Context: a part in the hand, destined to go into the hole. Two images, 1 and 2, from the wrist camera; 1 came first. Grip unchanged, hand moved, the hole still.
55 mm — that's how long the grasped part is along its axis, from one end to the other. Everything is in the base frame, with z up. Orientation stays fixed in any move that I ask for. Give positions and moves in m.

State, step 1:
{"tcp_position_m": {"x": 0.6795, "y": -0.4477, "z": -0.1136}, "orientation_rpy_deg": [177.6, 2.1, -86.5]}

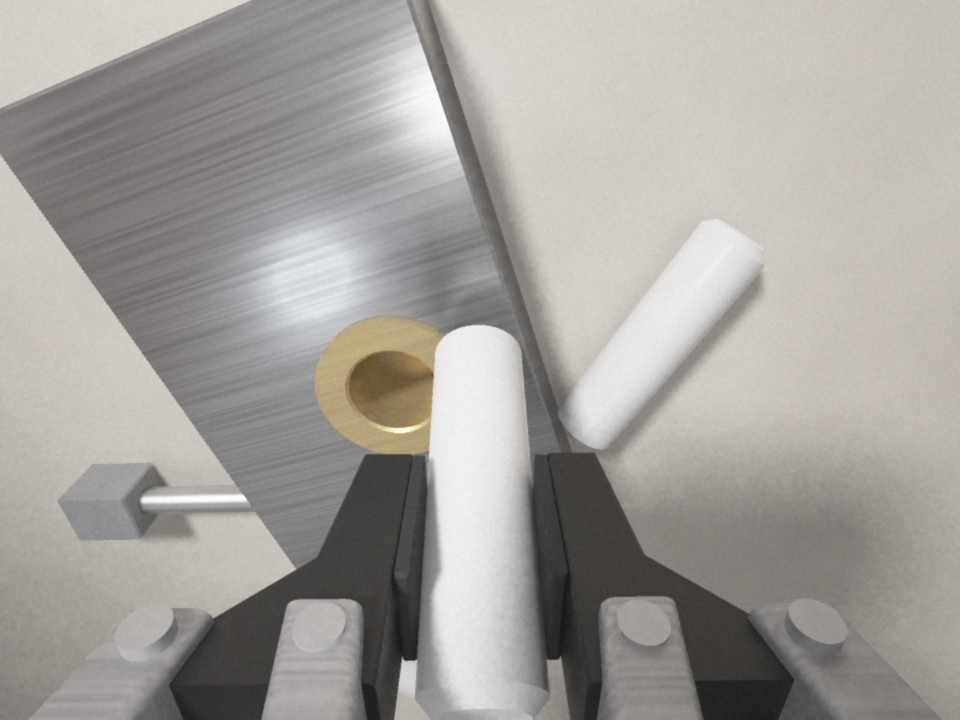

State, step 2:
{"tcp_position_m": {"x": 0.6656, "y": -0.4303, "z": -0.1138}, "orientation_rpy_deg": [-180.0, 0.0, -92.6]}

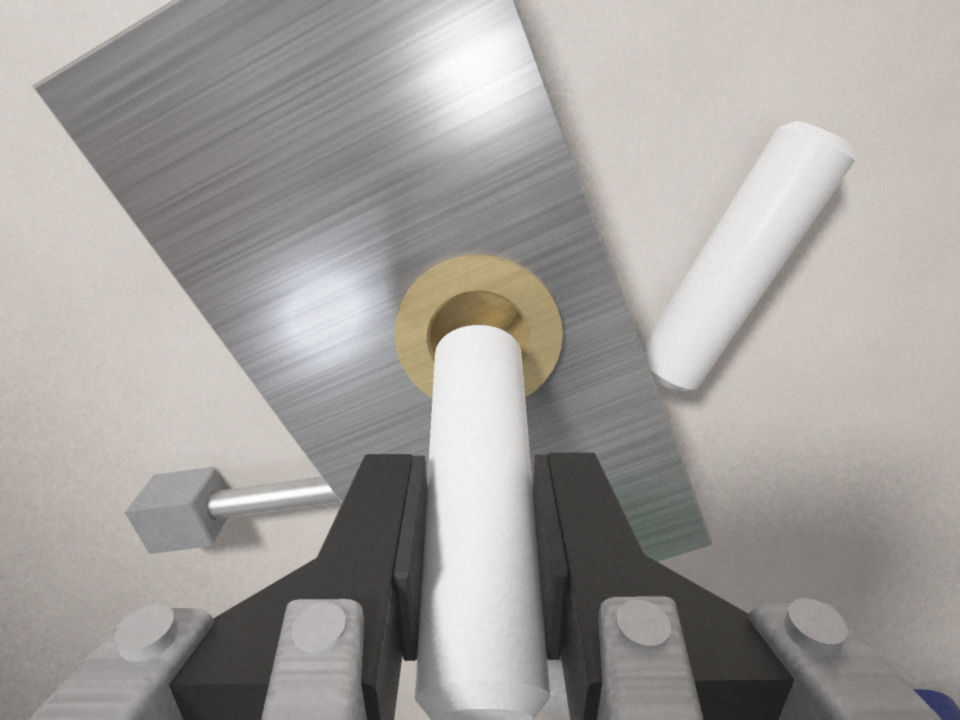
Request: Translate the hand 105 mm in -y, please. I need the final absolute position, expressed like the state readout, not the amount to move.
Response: {"x": 0.6656, "y": -0.5353, "z": -0.1138}
